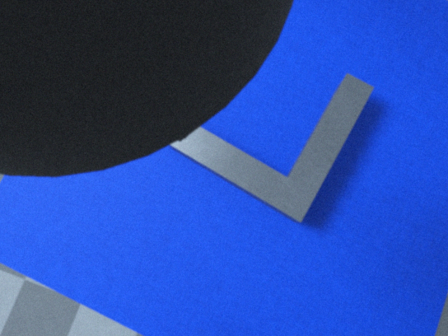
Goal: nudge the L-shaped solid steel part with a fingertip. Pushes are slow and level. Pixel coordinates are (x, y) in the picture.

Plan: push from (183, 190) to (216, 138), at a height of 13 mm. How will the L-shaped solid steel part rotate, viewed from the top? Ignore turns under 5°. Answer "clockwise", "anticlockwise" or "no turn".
clockwise
